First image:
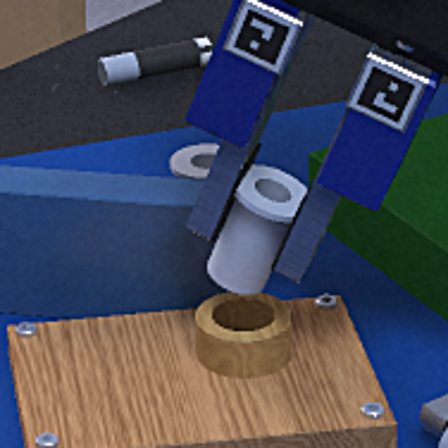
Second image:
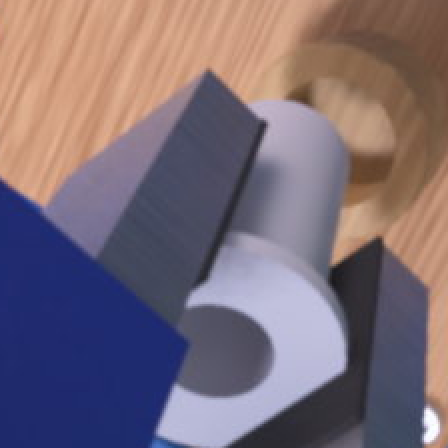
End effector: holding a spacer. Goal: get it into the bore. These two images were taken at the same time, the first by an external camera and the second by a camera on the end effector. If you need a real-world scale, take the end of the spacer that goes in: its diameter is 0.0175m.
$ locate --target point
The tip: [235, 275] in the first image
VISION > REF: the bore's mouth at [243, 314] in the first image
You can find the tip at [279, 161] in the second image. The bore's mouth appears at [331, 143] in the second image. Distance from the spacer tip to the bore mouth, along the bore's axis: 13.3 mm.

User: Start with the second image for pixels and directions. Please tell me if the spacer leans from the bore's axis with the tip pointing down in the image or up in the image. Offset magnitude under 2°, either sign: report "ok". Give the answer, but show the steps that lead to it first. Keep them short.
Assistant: Tip at [279, 161]
30 mm back along its center line: [217, 345]
If it were straight, that would be at [136, 259]
The difference has a component of 86.8 px down in the image
At about 10.68 px/mm, that's 86.8 / 10.68 = 8.1 mm
Its tail end leans asin(8.1 / 30) = 16° that way, so its tip points up in the image
Answer: up

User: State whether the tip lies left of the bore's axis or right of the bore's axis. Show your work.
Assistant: Tip at [279, 161], bore at [331, 143]
Gap along the axis ≈ 13.3 mm
Pushed straight in, it lands at [320, 133]
Its miss has a component of 11.6 px left
Scale that way ≈ 6.76 px/mm
Offset = 11.6 / 6.76 = 1.7 mm
Answer: left

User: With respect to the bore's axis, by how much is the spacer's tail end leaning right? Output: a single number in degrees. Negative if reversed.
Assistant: +13

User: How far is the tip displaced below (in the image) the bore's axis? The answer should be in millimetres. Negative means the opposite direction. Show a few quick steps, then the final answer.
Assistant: Tip at [279, 161], bore at [331, 143]
Gap along the axis ≈ 13.3 mm
Pushed straight in, it lands at [320, 133]
Its miss has a component of 8.8 px up in the image
Scale that way ≈ 7.04 px/mm
Offset = 8.8 / 7.04 = 1.2 mm
Answer: -1.2
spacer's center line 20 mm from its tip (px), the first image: [259, 220]
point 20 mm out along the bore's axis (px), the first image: [243, 254]
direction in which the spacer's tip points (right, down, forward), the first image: [-0.27, 0.80, 0.54]
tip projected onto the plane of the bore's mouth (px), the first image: [236, 314]
